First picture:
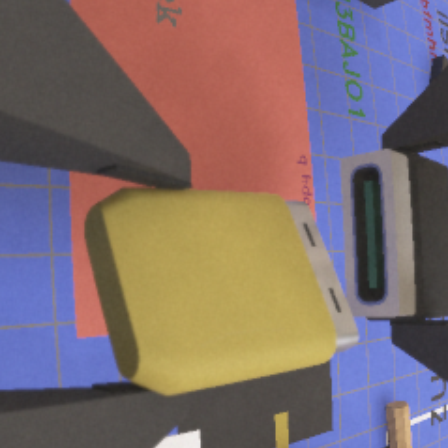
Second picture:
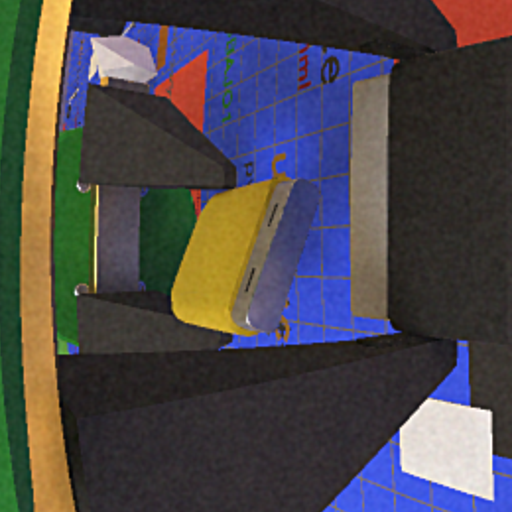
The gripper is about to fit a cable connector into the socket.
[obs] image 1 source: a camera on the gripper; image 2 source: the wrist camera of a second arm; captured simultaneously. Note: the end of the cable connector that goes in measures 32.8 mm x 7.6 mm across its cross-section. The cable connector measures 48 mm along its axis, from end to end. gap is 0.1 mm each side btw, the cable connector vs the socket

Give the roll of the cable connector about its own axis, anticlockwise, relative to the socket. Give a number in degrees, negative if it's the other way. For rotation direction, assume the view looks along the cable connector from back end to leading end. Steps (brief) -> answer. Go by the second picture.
Across its leading end, its midline runs from (259, 331) to (310, 181)
Matched to the socket, that would run from (288, 335) to (283, 173)
So it's rolled about 23° anticlockwise
So: 23

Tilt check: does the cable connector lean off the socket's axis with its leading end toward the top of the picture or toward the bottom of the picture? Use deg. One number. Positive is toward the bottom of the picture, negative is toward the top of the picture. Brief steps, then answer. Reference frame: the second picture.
Leading end at (284, 254)
30 mm back along its center line: (225, 256)
If it were straight, that would be at (212, 249)
The difference has a component of 6.7 px toward the bottom of the picture
At about 4.15 px/mm, that's 6.7 / 4.15 = 1.6 mm
Its back end leans asin(1.6 / 30) = 3° that way, so its leading end points toward the top of the picture
So: -3

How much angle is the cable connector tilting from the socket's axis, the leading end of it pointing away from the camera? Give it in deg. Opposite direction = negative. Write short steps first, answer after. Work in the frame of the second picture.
Leading end at (284, 254)
30 mm back along its center line: (225, 256)
If it were straight, that would be at (212, 249)
The difference has a component of 12.1 px further from the camera
At about 3.5 px/mm, that's 12.1 / 3.5 = 3.5 mm
Its back end leans asin(3.5 / 30) = 7° that way, so its leading end points nearer to the camera
So: -7

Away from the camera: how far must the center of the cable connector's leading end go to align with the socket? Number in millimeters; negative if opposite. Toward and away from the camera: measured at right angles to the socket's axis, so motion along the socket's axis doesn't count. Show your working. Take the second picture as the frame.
The second picture: leading end at (284, 254), socket at (382, 199)
The first picture: leading end at (321, 274), socket at (369, 233)
Let g be the gap along the axis, d the offset away from the second picture's camera, and s the offset downward in the second picture
s ≈ 10.3 mm
In the second picture it looks 20.4 mm out along the axis: 0.71 g - 0.7 d + 0.05 s = 20.4
In the first picture it looks 8.7 mm out along the axis: 0.53 g + 0.83 d - 0.15 s = 8.7
Solving: g = 24.7 mm, d = -3.4 mm
So: 3.4

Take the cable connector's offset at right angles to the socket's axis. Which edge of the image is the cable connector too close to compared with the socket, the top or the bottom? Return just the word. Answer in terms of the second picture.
bottom

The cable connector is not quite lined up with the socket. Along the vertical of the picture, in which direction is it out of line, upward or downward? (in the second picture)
Downward

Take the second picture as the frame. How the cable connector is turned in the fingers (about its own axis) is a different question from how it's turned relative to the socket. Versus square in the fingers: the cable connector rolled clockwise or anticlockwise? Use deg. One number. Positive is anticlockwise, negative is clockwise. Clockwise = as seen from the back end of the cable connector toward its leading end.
23
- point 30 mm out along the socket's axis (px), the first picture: (291, 224)
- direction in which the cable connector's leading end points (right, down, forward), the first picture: [0.80, -0.05, 0.60]
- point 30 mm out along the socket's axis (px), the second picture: (282, 204)
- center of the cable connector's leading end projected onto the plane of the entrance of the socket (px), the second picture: (368, 258)
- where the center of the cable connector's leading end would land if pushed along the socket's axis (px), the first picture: (382, 275)

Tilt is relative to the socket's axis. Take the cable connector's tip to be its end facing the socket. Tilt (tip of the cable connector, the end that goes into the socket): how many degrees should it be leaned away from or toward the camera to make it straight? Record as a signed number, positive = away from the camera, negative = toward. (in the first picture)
6°

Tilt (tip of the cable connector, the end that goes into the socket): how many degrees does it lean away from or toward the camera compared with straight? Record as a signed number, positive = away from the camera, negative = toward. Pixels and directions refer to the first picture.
-6°
